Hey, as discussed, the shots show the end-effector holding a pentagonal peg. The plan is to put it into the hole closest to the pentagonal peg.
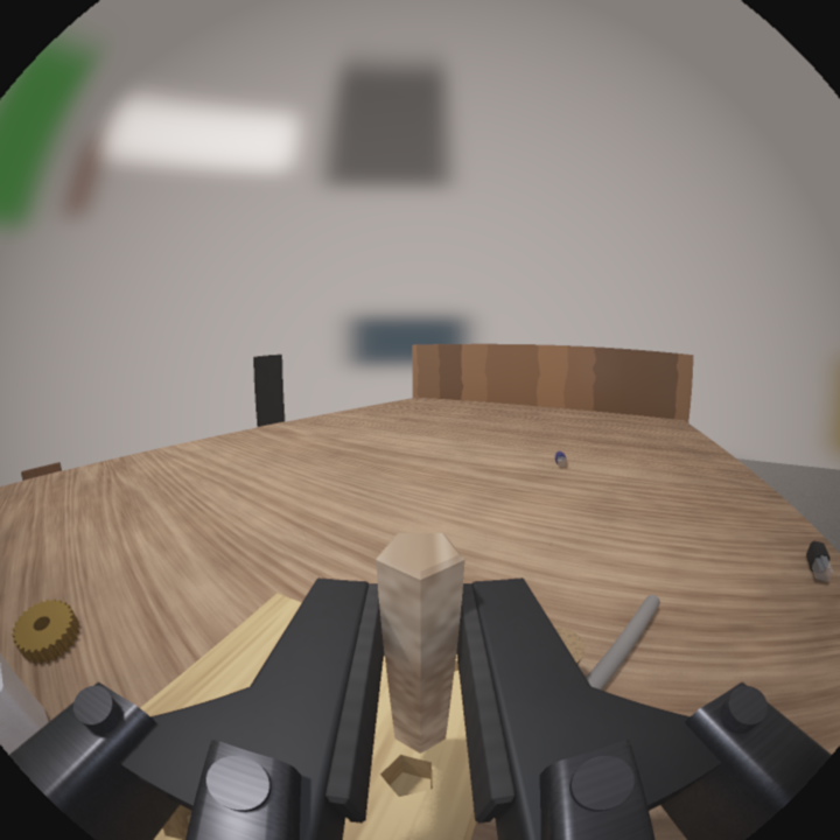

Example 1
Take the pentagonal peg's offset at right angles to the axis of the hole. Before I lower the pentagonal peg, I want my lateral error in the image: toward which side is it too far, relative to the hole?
The right.
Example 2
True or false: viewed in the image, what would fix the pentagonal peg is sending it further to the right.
False
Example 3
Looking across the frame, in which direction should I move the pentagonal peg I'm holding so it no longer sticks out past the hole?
To the left.
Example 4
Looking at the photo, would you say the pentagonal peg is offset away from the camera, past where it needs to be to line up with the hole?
Yes
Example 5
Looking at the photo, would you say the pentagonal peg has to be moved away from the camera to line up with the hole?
No
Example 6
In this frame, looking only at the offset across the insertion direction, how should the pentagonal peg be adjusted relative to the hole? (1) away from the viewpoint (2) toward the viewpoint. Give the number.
2
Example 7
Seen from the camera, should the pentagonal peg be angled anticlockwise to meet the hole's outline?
No
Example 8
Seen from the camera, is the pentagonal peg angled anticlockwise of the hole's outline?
Yes
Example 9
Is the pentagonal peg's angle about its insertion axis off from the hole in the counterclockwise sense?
Yes.
